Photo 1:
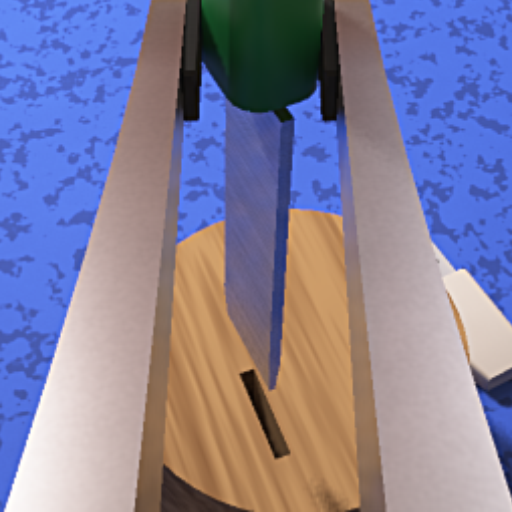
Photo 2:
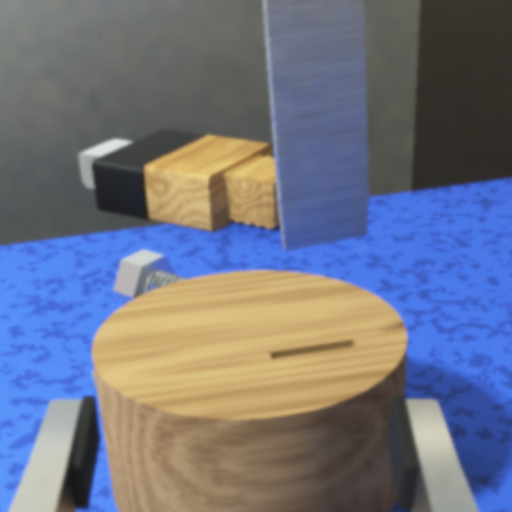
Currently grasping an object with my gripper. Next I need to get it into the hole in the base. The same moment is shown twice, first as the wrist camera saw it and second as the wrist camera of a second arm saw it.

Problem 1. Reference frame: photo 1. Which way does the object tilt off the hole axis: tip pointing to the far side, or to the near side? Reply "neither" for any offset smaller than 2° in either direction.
near side
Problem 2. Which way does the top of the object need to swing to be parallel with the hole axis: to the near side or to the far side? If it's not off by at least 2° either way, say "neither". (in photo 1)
near side
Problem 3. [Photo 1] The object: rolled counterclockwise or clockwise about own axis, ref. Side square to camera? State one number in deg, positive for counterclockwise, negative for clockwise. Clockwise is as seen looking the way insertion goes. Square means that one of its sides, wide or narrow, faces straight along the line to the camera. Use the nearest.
+26
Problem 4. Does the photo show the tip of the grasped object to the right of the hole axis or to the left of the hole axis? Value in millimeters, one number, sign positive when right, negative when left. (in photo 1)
-2.8
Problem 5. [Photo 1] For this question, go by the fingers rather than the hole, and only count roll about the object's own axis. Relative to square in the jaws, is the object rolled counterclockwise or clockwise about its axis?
counterclockwise
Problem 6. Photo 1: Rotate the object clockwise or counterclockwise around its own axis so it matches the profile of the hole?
clockwise
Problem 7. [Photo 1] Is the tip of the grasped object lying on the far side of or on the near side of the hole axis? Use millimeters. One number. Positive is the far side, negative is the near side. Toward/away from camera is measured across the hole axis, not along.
-3.2
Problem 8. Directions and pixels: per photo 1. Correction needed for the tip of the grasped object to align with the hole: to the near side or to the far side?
far side
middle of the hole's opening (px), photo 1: (264, 412)
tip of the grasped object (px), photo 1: (250, 350)
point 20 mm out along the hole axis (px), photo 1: (265, 357)
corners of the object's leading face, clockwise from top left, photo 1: (227, 313), (232, 311), (275, 388), (269, 391)
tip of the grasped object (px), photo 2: (325, 242)
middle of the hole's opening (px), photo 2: (313, 349)
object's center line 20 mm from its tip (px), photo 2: (321, 148)
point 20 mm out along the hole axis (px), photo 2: (312, 269)
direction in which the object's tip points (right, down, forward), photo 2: [0.09, 0.85, 0.52]
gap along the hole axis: 27.3 mm
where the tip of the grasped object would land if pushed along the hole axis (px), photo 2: (326, 355)
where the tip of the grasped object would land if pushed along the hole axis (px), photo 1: (250, 427)
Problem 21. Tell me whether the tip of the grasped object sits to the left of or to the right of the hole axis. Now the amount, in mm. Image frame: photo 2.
right, 2.9 mm
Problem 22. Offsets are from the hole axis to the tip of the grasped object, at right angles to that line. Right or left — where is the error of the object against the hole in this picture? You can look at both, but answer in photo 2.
Right
